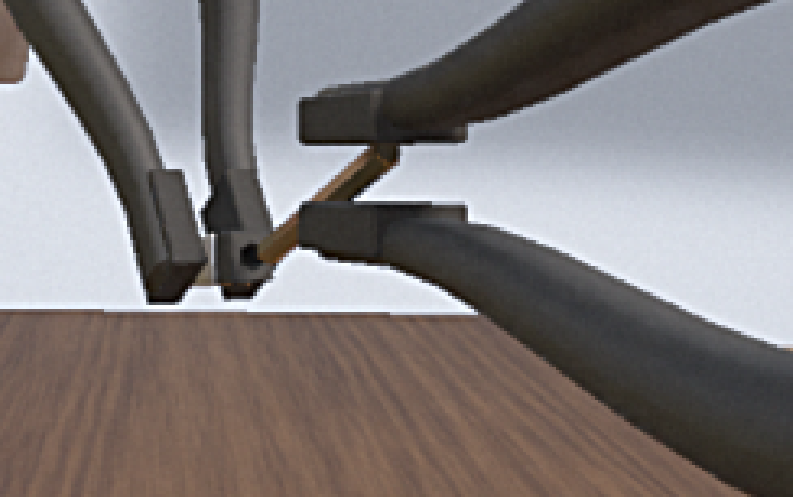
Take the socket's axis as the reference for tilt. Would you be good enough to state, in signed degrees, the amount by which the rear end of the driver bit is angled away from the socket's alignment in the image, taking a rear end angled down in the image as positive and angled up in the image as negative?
-17°
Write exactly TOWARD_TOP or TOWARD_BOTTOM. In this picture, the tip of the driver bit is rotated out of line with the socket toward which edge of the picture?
TOWARD_BOTTOM
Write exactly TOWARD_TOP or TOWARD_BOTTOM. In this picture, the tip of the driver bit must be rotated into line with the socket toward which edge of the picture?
TOWARD_TOP
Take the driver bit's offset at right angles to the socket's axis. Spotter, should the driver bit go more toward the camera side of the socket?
No
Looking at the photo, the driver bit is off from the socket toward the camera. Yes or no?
Yes
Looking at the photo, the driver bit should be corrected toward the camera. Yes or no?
No
